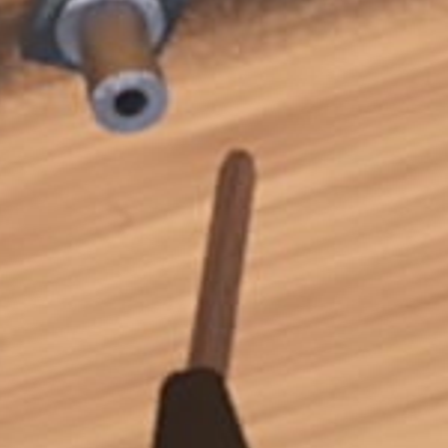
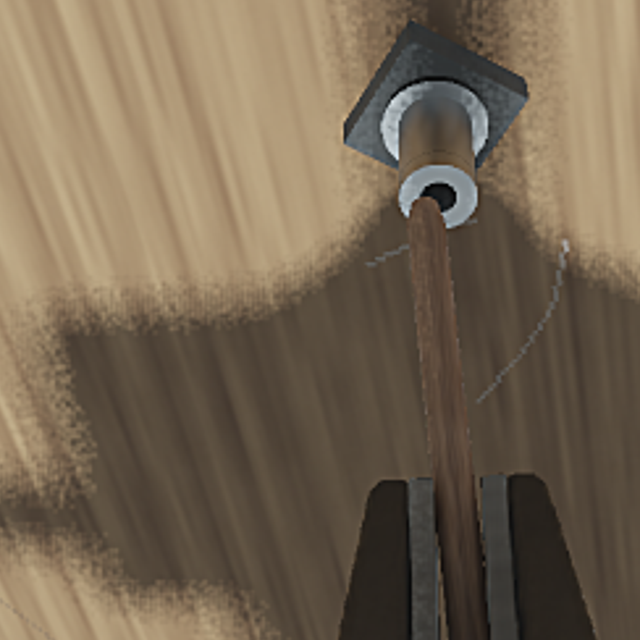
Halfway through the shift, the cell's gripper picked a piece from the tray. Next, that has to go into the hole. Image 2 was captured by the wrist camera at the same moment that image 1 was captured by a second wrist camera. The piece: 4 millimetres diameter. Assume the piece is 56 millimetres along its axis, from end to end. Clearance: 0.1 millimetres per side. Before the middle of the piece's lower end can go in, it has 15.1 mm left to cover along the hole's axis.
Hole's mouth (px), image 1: (130, 103)
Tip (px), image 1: (239, 157)
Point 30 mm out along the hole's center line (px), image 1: (178, 287)
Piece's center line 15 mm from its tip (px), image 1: (223, 266)
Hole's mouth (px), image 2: (438, 197)
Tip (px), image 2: (423, 204)
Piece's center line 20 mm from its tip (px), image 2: (441, 369)
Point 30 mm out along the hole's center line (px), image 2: (446, 367)
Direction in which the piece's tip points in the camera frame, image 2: [-0.07, -0.87, 0.48]
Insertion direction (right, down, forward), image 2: [0.01, -0.67, 0.74]
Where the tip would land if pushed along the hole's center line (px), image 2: (421, 126)
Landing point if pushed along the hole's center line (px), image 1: (211, 72)

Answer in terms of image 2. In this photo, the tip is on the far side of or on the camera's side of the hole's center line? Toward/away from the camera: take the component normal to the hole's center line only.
Camera's side

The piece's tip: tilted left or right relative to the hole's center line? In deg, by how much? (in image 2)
3° left

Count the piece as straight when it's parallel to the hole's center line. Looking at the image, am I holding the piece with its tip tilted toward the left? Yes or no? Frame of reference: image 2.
Yes

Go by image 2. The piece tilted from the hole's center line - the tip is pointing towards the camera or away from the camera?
Towards

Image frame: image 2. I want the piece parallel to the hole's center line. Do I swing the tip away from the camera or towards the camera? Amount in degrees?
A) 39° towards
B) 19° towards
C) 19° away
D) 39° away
C

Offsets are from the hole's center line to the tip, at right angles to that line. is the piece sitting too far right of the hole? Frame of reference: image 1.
yes

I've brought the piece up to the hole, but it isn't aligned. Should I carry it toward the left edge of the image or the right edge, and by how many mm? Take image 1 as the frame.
The left edge, 9.8 mm
